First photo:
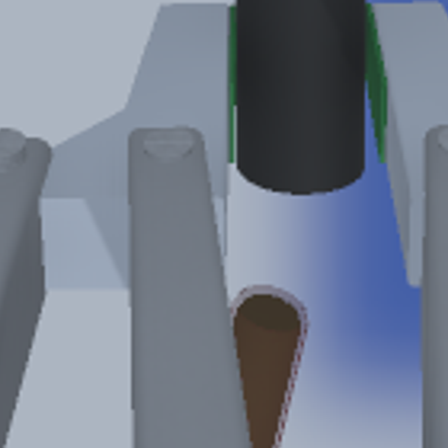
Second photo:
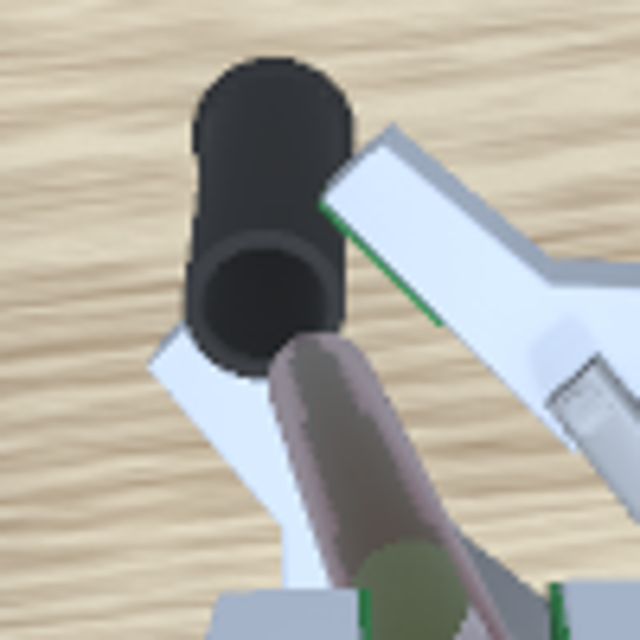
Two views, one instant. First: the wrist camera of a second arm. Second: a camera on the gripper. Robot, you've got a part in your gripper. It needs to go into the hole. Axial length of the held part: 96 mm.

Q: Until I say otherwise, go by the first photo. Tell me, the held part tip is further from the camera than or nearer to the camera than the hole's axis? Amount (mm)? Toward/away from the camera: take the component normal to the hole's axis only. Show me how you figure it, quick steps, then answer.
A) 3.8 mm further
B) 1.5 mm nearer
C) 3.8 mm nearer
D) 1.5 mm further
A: The first photo: tip at (271, 307), hole at (300, 163)
The second photo: tip at (319, 381), hole at (264, 306)
Let g be the gap along the axis, d the offset away from the first photo's camera, and s the offset to the right in the first photo
s ≈ -3.5 mm
In the first photo it looks 15.8 mm out along the axis: 0.9 g - 0.43 d - 0.01 s = 15.8
In the second photo it looks 5.2 mm across the axis (right is positive): -0.77 d - 0.64 s = 5.2
Solving: g = 15.7 mm, d = -3.8 mm
Answer: C
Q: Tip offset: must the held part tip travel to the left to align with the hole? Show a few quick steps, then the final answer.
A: Tip at (271, 307), hole at (300, 163)
Gap along the axis ≈ 15.7 mm
Pushed straight in, it lands at (271, 178)
Its miss has a component of 29.9 px to the left
Scale that way ≈ 8.57 px/mm
Offset = 29.9 / 8.57 = 3.5 mm
Answer: No
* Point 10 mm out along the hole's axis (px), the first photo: (301, 244)
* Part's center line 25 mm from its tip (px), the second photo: (355, 466)
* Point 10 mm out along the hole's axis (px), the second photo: (261, 352)
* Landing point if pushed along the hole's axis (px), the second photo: (320, 306)
